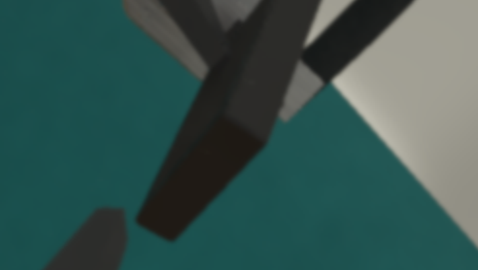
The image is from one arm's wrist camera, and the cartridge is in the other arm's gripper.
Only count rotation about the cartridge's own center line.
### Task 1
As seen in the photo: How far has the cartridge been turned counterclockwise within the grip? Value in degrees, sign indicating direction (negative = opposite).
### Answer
13
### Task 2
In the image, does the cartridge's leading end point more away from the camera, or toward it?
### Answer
toward
